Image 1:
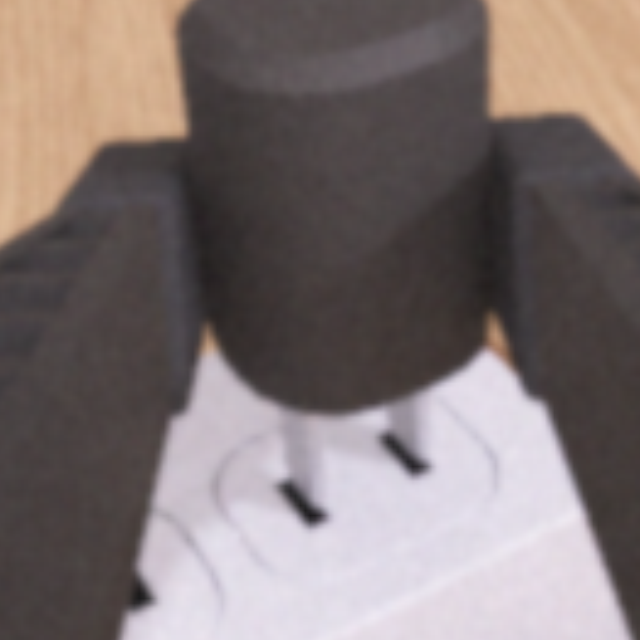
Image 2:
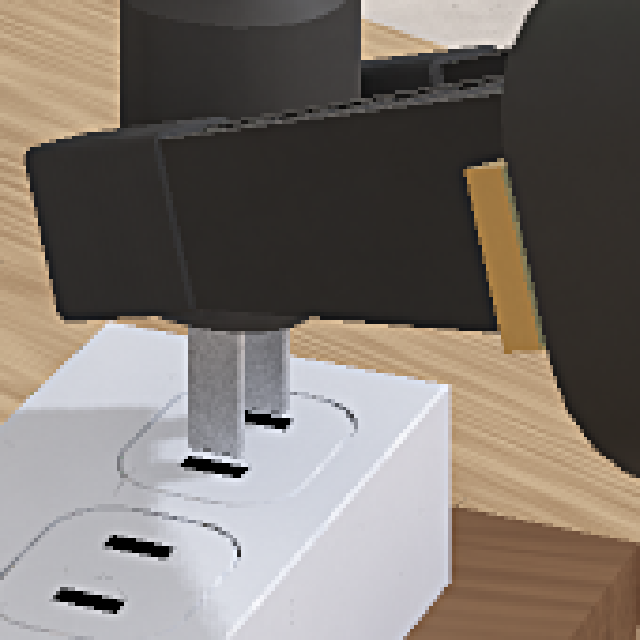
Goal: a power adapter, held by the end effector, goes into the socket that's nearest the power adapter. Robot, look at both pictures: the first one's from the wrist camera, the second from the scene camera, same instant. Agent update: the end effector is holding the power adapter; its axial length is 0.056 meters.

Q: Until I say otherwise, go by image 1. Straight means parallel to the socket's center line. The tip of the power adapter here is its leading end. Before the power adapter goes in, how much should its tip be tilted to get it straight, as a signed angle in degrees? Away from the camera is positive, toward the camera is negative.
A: +2°

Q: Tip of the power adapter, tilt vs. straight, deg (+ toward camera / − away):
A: 2°

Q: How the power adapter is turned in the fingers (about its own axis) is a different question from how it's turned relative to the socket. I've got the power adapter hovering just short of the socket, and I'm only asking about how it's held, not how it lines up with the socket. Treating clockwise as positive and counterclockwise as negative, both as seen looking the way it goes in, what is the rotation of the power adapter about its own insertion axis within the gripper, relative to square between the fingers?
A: -28°

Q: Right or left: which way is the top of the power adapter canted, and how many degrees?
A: Right, 3 degrees

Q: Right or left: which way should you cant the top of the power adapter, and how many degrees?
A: Left, 3 degrees
